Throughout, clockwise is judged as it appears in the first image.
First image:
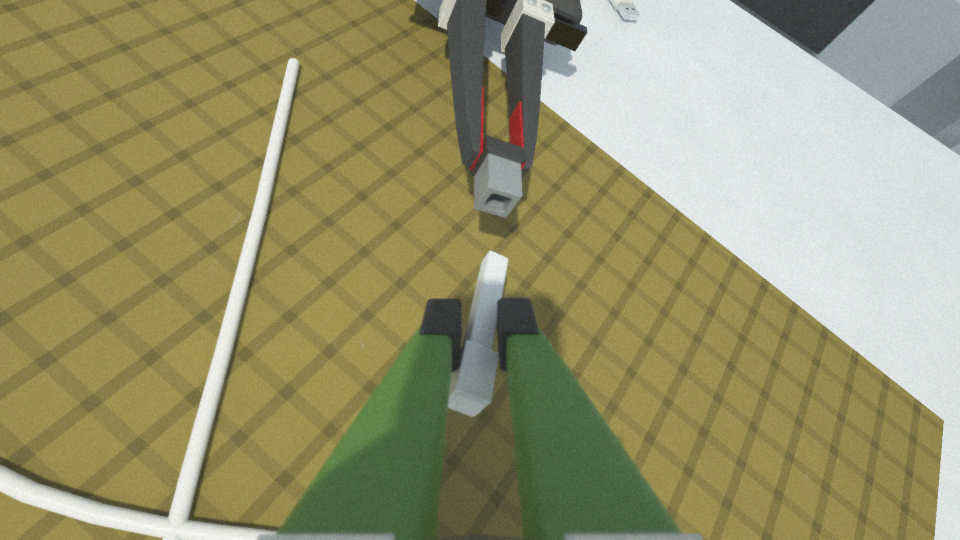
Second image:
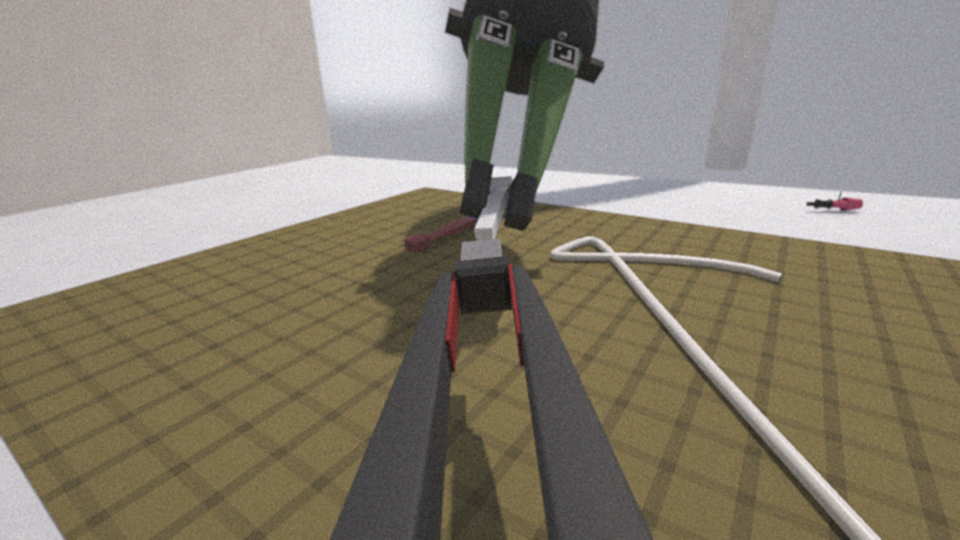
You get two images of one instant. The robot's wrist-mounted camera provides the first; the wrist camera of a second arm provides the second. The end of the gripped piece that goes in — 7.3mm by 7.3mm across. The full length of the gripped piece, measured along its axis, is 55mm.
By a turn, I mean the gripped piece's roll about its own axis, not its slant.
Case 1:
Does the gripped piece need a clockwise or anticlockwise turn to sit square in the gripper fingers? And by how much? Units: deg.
25.1 deg anticlockwise
